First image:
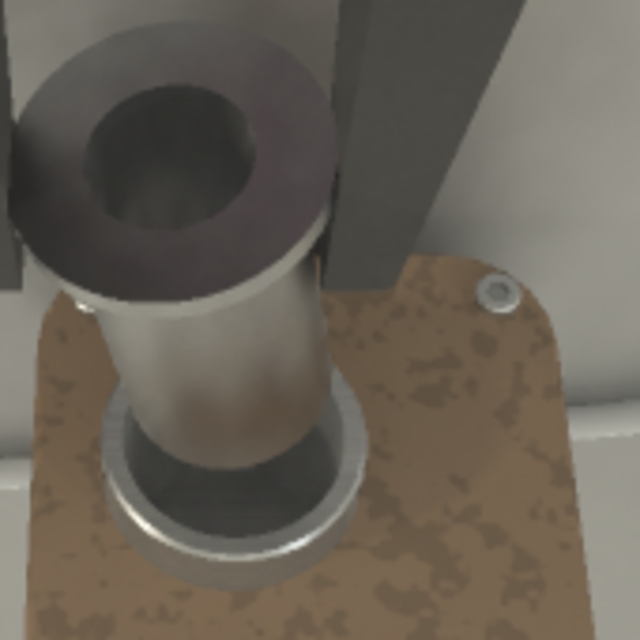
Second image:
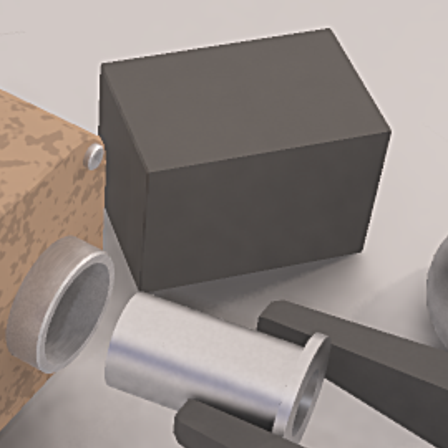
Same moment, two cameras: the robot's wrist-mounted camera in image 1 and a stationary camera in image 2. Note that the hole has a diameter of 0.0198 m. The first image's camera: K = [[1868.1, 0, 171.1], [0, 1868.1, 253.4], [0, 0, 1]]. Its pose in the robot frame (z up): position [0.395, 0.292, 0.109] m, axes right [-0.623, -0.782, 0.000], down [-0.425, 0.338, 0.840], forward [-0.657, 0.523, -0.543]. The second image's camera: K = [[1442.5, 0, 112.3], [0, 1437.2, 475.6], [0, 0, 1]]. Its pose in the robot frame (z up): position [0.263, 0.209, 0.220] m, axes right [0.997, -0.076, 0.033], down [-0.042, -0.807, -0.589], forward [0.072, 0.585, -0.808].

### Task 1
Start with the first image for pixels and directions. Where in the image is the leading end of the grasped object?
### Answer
[229, 374]

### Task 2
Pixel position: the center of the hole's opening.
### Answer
[233, 435]

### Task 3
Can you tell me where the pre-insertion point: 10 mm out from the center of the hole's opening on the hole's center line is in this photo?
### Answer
[237, 380]

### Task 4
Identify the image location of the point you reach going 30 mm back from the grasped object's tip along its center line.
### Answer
[175, 180]

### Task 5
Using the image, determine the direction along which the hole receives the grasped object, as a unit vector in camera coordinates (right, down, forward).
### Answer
[0.00, 0.54, 0.84]

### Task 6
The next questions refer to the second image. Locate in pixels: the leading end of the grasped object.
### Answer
[126, 339]

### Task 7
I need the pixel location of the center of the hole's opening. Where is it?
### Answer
[77, 314]

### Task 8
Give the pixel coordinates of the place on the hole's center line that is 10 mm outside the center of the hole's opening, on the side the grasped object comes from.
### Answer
[125, 339]

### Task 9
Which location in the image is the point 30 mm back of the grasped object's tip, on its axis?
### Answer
[287, 396]

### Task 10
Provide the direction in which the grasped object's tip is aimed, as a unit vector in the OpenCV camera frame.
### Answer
[-0.90, -0.35, 0.25]

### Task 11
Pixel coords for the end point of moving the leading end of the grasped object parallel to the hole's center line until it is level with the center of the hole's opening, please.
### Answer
[79, 314]

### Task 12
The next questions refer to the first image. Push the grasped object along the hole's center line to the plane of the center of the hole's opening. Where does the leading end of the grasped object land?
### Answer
[226, 428]

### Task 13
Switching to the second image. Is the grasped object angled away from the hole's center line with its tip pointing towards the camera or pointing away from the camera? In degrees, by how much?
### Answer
towards, 3.8 degrees

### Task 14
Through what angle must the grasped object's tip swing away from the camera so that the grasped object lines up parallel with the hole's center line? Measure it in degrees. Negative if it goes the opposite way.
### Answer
+3.8

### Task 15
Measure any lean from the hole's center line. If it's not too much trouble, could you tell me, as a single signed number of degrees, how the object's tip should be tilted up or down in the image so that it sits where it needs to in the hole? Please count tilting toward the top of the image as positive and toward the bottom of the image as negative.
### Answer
+8.1°

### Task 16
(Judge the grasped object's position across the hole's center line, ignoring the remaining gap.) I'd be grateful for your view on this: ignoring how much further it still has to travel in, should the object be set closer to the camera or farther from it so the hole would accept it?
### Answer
closer

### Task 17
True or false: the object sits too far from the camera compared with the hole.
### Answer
True
